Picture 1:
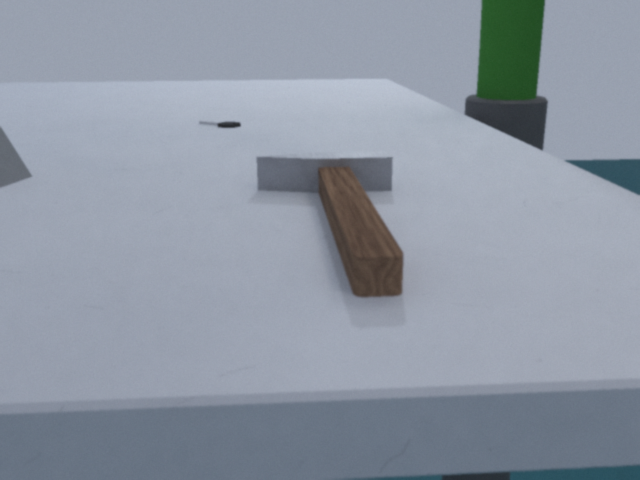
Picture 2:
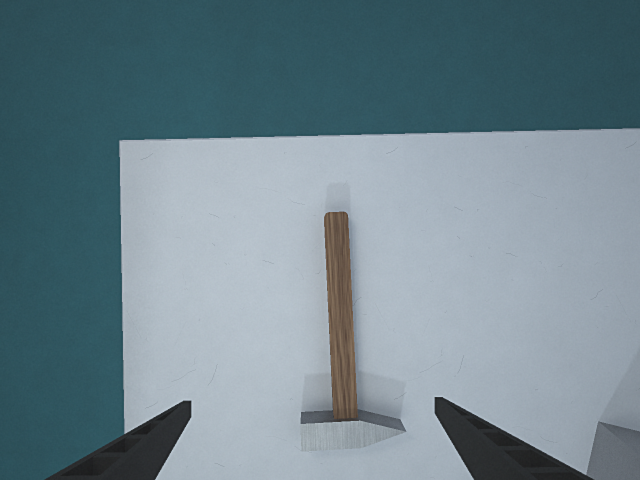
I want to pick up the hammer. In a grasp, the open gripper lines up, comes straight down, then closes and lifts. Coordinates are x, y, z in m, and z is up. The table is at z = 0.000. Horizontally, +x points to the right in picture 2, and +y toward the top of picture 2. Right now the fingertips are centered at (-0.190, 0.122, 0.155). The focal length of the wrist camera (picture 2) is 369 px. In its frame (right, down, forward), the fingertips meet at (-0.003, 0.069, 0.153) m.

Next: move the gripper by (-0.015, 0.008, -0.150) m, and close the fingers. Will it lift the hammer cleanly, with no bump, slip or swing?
No

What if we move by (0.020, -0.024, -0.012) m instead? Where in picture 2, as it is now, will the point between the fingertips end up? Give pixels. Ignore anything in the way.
(357, 448)

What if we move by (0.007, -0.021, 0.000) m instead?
(331, 458)

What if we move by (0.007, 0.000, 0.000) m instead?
(331, 406)

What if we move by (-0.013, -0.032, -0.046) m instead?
(288, 431)

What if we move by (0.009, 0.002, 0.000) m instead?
(335, 401)

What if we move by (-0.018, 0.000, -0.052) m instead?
(281, 367)

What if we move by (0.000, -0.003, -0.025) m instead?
(313, 390)
